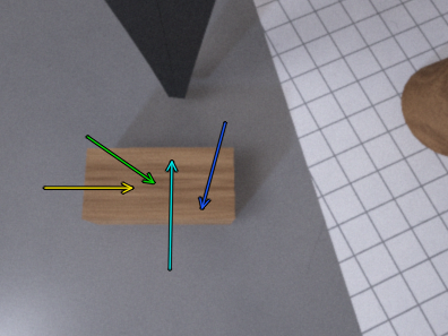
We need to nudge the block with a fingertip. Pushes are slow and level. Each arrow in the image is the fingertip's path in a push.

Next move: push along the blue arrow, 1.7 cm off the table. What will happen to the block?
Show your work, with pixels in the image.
The push goes from [225, 122] to [202, 207].
In the image, it goes mostly down.
The center of mass is at [162, 188].
The push's line passes right of the center of mass.
Pushing down, right of the center of mass, turns it clockwise.
Answer: It slides, and turns clockwise by about 40° (seen from above).
